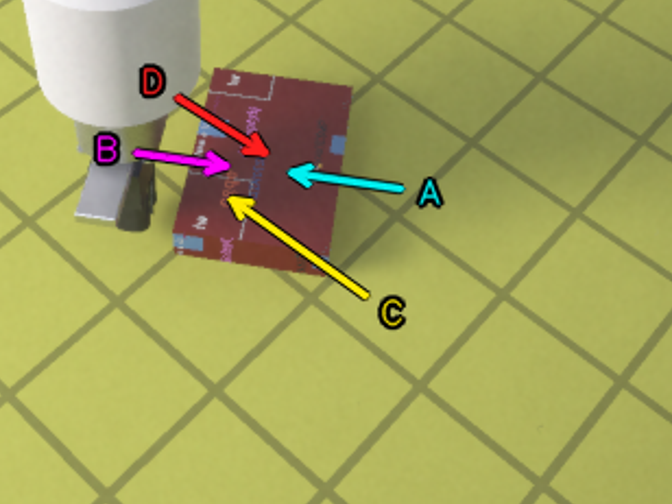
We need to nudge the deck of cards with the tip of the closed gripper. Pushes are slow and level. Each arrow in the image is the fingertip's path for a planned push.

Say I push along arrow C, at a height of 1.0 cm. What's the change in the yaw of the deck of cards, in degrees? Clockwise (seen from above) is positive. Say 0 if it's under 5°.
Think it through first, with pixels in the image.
The push goes from (365, 295) to (232, 199).
In the image, it goes mostly left.
The center of mass is at (267, 166).
The push's line passes below the center of mass.
Pushing left, below the center of mass, turns it clockwise.
Answer: 43
